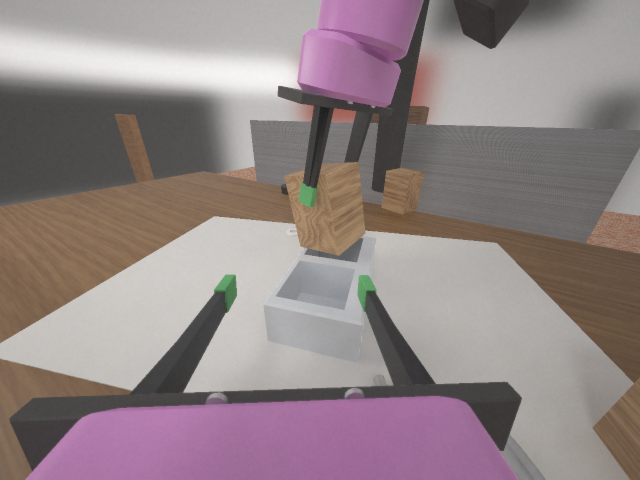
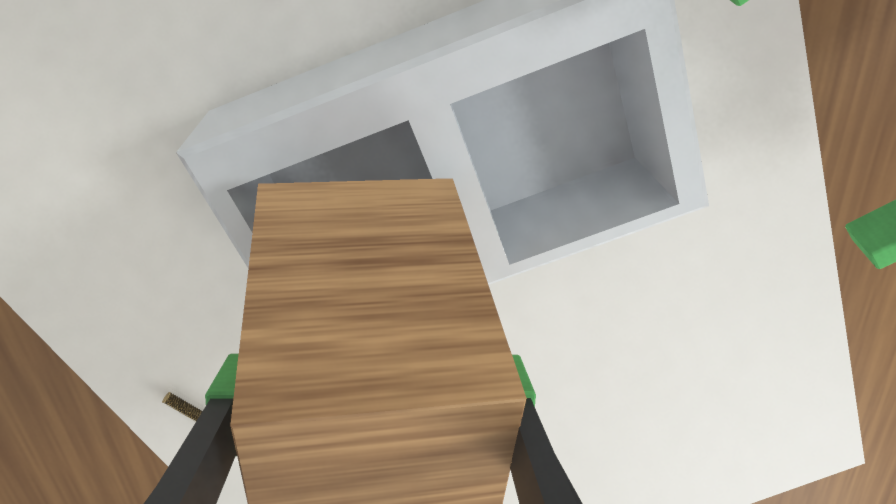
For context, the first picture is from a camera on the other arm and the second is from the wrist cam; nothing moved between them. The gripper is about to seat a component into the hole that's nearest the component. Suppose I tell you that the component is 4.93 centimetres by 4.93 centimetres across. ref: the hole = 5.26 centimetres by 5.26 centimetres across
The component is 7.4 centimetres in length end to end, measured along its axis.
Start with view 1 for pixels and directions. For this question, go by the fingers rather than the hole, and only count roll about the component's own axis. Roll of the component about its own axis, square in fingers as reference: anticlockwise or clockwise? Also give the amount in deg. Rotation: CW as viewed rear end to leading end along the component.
Clockwise, 1 degree

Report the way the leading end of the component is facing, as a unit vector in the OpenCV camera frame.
[0.16, 0.90, 0.42]

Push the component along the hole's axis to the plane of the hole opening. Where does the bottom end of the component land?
[332, 245]

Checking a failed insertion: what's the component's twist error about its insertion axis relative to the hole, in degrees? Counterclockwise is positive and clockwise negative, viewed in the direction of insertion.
-23°

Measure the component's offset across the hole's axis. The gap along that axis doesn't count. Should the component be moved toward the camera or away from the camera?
toward the camera

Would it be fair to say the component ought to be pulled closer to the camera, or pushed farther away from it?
pulled

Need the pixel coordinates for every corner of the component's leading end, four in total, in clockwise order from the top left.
[300, 246], [328, 228], [365, 233], [339, 256]

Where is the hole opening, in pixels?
[335, 245]

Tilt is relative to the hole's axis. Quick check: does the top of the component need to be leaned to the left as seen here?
No.

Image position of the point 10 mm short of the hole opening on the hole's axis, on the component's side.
[336, 237]

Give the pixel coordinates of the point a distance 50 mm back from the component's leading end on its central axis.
[325, 193]

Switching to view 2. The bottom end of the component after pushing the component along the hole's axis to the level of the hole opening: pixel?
[359, 245]

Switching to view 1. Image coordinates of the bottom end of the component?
[333, 240]

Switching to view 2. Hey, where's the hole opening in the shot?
[357, 236]

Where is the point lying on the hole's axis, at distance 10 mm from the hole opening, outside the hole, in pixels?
[355, 253]

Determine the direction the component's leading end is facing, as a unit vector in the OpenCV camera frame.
[-0.17, -0.61, 0.77]

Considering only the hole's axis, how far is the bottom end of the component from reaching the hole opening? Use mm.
6 mm

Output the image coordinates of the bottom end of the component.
[359, 255]

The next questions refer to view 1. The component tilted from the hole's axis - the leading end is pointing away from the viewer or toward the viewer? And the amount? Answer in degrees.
Toward, 1 degree

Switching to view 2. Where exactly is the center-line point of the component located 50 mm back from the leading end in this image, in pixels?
[373, 396]

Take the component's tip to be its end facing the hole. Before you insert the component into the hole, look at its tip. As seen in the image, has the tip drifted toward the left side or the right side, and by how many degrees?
The left side, 6 degrees

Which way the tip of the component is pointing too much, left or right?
It points too much to the left.

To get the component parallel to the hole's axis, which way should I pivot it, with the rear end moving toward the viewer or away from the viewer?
Toward
